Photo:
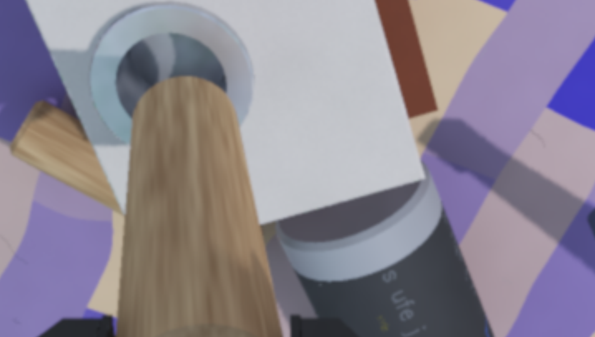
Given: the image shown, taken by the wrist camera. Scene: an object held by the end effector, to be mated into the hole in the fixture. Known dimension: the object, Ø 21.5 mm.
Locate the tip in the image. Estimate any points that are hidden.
(184, 123)

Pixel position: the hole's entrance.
(171, 85)

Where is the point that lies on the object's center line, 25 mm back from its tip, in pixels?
(188, 173)

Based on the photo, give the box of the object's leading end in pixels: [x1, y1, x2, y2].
[141, 82, 227, 162]

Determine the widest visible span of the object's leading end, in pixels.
86

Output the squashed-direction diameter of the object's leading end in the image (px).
79

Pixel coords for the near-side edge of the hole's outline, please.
(183, 34)

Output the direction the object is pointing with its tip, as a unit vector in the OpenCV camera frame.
[-0.11, -0.39, 0.91]

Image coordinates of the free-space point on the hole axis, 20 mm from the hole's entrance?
(160, 125)

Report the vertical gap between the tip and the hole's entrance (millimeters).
9.8

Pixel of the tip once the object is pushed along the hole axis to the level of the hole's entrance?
(189, 103)

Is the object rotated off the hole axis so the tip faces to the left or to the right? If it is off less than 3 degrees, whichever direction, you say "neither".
Left

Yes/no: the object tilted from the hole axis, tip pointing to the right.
No

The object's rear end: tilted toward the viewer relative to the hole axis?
Yes

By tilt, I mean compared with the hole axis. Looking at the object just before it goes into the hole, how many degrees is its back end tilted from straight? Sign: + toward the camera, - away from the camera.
+4.9°

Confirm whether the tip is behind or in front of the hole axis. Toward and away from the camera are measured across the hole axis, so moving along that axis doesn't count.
Behind

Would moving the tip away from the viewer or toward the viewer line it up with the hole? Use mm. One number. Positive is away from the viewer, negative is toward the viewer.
-3.1
